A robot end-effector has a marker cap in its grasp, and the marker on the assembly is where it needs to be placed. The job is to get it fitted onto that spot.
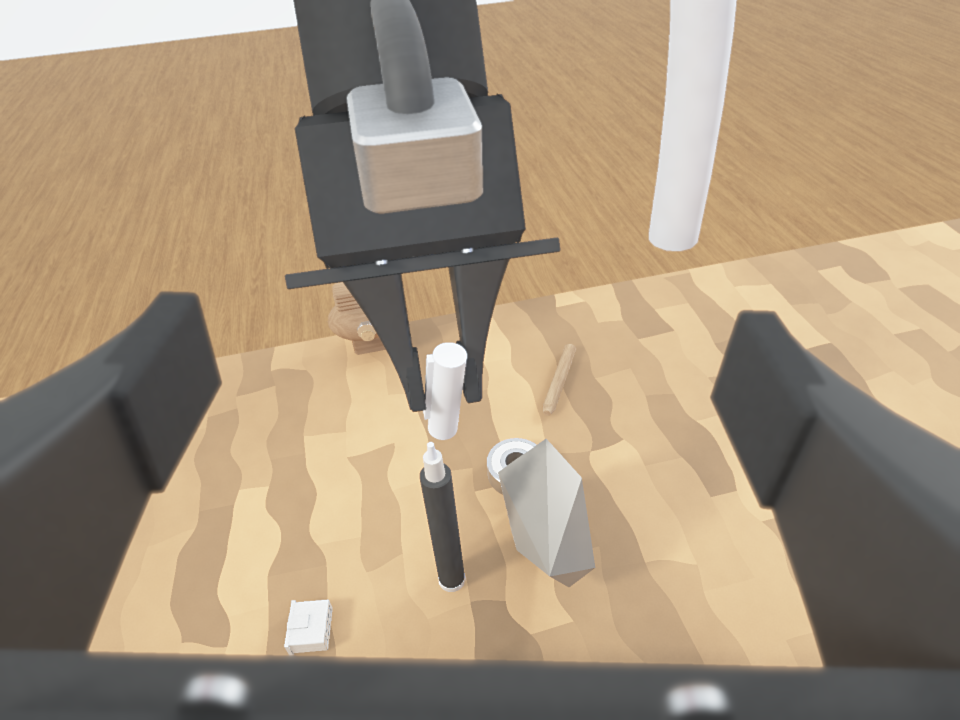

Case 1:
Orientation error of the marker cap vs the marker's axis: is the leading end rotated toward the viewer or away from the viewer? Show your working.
If it were straight, the marker cap would be seen about 41° from end-on
It's seen about 36° from end-on
Its back end leans 41 - 36 = 5° toward the viewer, so its leading end points away from the viewer
=> away
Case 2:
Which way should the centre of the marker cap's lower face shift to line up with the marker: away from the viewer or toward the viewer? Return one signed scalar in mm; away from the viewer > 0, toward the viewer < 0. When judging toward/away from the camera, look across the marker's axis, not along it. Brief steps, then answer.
Leading end at (442, 428), marker at (430, 444)
Gap along the axis ≈ 1.2 mm
Pushed straight on, it lands at (442, 429)
Its miss has a component of 12.7 px away from the viewer
Scale that way ≈ 1.69 px/mm
Offset = 12.7 / 1.69 = 7.5 mm
=> -7.5
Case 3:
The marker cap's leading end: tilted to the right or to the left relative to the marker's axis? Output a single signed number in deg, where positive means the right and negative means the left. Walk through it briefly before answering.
Leading end at (442, 428)
30 mm back along its center line: (446, 385)
If it were straight, that would be at (436, 381)
The difference has a component of 9.7 px to the right
At about 2.37 px/mm, that's 9.7 / 2.37 = 4.1 mm
Its back end leans asin(4.1 / 30) = 8° that way, so its leading end points to the left
=> -8
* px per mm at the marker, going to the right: 2.2
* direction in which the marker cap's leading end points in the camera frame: [-0.10, 0.68, 0.73]
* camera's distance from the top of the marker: 28.1 cm
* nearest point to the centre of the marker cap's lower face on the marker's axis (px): (430, 442)
